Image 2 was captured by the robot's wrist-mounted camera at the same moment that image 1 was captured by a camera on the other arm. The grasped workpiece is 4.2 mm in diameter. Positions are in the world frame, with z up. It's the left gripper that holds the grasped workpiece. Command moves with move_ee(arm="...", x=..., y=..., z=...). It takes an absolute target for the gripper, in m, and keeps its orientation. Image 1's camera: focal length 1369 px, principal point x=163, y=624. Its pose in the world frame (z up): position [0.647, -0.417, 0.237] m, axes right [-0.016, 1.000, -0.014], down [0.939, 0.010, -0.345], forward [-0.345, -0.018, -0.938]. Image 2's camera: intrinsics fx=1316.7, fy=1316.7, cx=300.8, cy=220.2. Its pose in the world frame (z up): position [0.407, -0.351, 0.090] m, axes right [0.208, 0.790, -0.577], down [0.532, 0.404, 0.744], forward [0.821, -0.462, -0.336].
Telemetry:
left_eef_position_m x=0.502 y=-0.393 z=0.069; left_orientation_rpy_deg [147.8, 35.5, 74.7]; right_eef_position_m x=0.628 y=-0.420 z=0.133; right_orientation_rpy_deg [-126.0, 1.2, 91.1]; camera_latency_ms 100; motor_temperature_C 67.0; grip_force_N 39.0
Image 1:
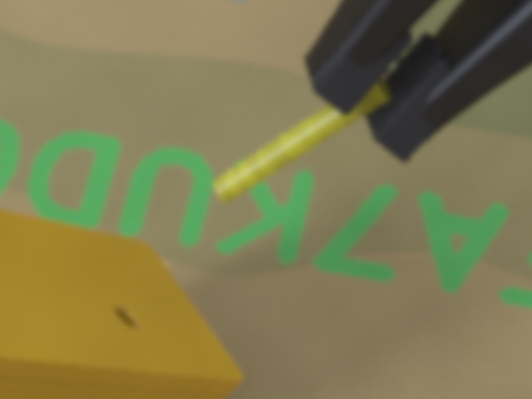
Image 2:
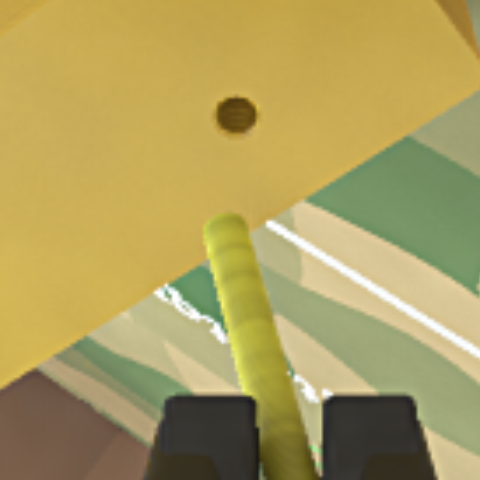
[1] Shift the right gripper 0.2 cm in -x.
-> move_ee(arm="right", x=0.626, y=-0.420, z=0.133)
